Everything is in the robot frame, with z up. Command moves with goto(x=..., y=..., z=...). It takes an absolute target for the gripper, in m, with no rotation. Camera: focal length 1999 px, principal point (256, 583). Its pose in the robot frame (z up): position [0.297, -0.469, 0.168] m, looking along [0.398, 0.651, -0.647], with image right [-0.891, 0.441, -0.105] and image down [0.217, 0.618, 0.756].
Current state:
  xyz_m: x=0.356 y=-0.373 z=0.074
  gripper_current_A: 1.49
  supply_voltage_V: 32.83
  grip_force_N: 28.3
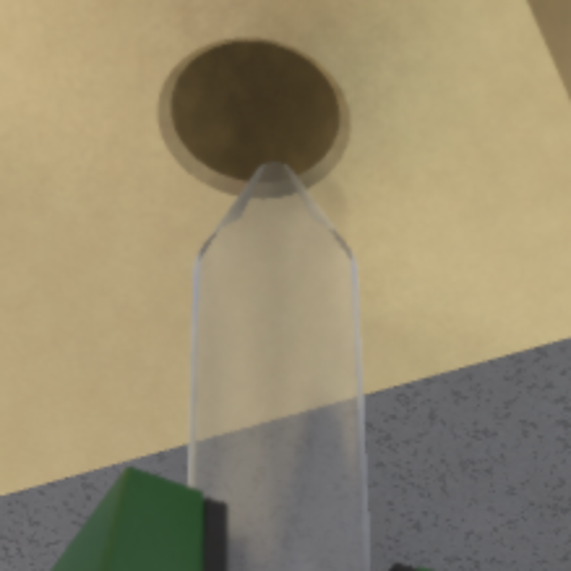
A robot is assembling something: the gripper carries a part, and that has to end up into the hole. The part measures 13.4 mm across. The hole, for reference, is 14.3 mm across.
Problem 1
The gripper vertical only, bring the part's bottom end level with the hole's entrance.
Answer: goto(x=0.356, y=-0.373, z=0.074)
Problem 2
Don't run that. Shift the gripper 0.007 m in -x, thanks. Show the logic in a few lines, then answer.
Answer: Now at x=0.356 y=-0.373 z=0.074
Move by x=-0.007 y=0.000 z=0.000
x: 0.356 - 0.007 = 0.349
y: -0.373 + 0.000 = -0.373
z: 0.074 + 0.000 = 0.074
Final answer: goto(x=0.349, y=-0.373, z=0.074)
